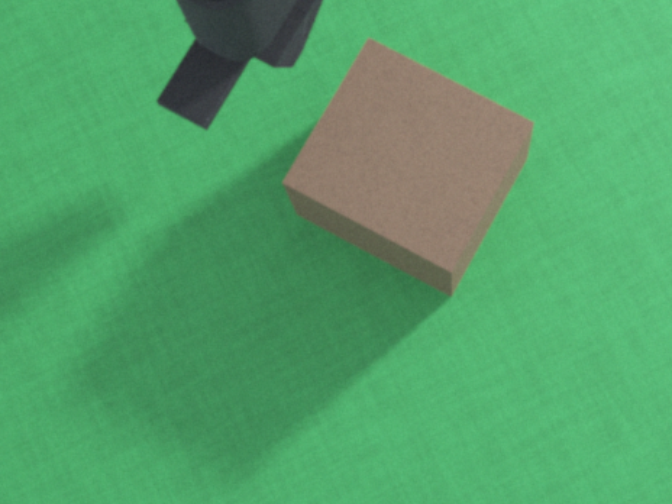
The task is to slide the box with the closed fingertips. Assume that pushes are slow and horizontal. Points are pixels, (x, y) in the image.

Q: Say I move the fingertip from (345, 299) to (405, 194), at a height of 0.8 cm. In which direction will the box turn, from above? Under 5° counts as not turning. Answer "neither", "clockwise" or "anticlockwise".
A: neither

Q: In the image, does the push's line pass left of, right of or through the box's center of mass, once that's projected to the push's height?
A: Through it

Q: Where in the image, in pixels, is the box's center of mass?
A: (411, 170)

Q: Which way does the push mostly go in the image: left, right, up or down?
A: up
